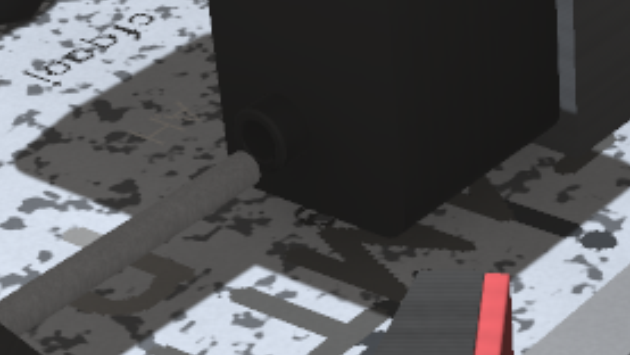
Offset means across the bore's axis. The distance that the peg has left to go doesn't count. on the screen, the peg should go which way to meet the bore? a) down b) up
b
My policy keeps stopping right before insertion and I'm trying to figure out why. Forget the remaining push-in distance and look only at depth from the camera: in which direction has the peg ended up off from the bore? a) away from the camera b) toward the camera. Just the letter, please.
a
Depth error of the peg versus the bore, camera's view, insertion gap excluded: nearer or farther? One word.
farther
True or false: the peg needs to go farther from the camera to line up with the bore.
False
